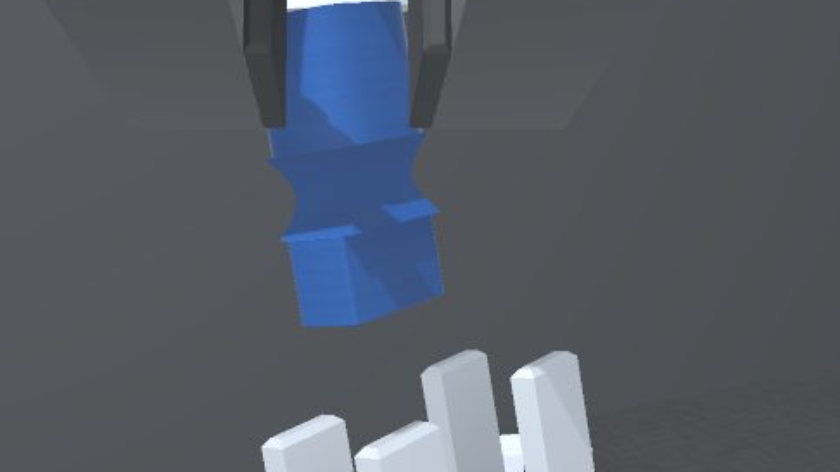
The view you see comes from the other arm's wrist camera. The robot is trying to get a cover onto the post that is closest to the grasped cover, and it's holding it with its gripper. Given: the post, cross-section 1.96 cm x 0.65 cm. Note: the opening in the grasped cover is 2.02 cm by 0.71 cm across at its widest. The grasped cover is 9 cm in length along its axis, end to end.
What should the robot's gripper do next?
It's lined up and straight, so guide it straight on.
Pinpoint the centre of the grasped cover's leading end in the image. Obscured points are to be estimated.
(375, 310)
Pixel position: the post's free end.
(396, 434)
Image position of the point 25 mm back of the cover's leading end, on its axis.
(354, 184)
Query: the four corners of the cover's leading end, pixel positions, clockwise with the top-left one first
(300, 327), (391, 295), (446, 293), (356, 326)
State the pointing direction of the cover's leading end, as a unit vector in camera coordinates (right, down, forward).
[0.17, 0.98, 0.10]
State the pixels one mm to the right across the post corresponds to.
5.0
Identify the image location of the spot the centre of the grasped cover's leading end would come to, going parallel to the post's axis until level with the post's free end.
(396, 434)
